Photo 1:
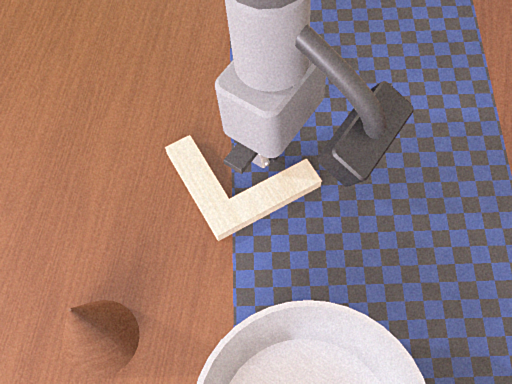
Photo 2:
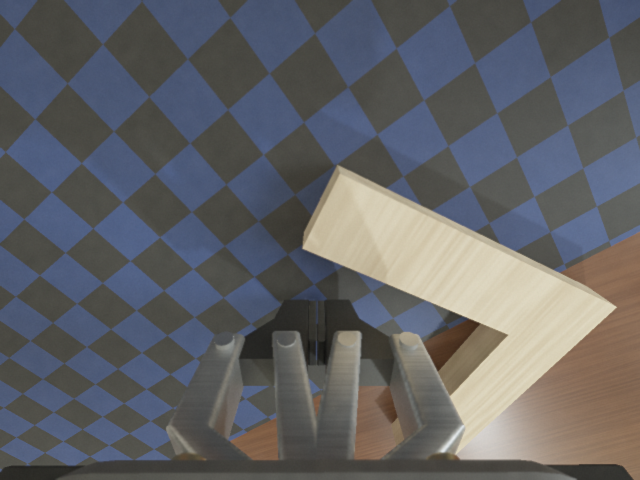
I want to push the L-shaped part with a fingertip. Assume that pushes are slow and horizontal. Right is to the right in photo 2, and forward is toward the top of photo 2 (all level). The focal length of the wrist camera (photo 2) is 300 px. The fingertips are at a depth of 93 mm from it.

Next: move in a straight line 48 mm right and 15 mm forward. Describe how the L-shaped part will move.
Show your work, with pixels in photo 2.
The push goes from (316, 312) to (481, 270).
In photo 2, it goes mostly right.
The center of mass is at (462, 329).
The push's line passes above the center of mass.
Pushing right, above the center of mass, turns it clockwise.
Answer: It slides, and turns clockwise by about 30° (seen from above).
